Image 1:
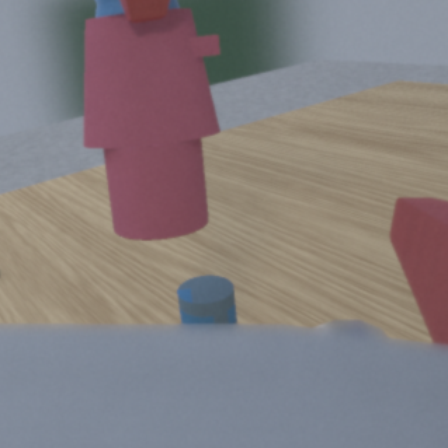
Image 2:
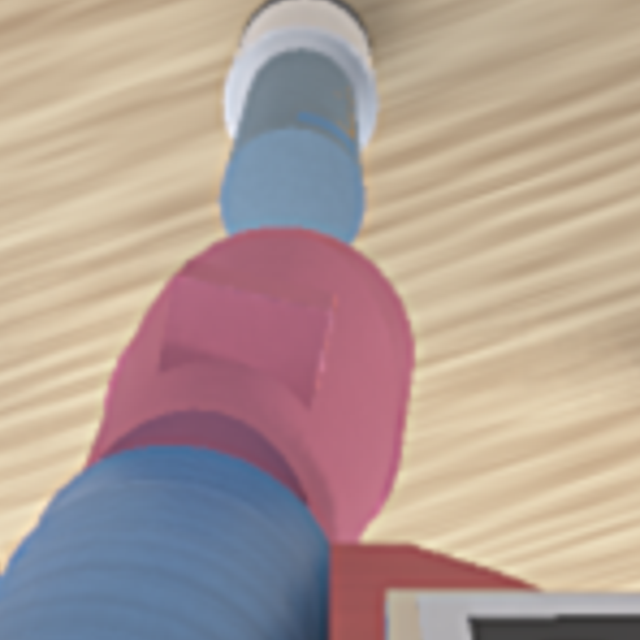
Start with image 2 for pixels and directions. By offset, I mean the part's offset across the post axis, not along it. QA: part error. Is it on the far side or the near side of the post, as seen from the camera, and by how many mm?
Far side, 8.1 mm
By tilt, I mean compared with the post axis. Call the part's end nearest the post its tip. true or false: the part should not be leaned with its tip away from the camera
true
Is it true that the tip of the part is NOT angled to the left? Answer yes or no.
yes
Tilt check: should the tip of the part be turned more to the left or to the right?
left
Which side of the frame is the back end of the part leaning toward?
Left
